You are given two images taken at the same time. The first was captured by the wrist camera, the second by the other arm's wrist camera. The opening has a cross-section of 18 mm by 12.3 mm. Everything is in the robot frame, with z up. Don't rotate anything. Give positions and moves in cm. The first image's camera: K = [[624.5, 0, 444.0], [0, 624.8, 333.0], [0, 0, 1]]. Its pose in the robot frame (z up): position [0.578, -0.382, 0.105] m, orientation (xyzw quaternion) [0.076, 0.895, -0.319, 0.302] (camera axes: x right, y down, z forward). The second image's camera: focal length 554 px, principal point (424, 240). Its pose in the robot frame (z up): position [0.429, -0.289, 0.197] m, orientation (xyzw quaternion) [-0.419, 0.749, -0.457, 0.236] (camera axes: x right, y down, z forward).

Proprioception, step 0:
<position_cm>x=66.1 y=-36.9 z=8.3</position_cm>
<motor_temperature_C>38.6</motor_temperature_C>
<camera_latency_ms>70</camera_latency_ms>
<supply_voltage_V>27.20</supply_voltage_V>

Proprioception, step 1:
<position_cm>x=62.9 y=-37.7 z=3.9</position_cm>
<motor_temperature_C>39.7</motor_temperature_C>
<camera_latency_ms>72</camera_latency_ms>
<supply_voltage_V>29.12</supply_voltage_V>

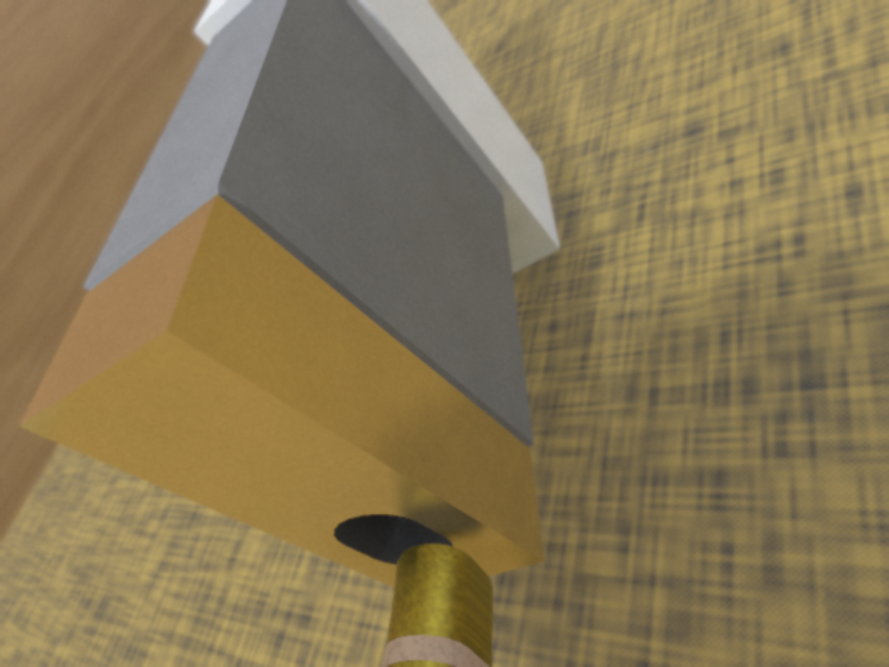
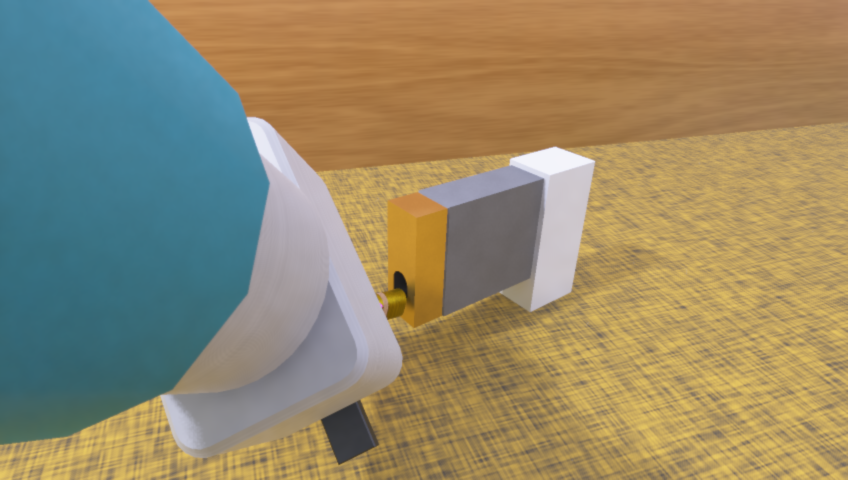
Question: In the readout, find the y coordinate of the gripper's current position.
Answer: -37.7
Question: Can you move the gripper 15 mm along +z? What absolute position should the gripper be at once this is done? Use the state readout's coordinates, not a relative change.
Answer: x=62.9 y=-37.7 z=5.4
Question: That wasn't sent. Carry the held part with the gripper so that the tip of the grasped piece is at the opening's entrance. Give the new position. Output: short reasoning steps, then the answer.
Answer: Now at x=62.9 y=-37.7 z=3.9
Move by x=0.5 y=-0.3 z=0.5
x: 62.9 + 0.5 = 63.4
y: -37.7 - 0.3 = -38.0
z: 3.9 + 0.5 = 4.4
=> x=63.4 y=-38.0 z=4.4
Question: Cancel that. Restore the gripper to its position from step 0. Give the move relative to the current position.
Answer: x=3.2 y=0.8 z=4.4
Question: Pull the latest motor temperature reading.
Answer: 39.7 C
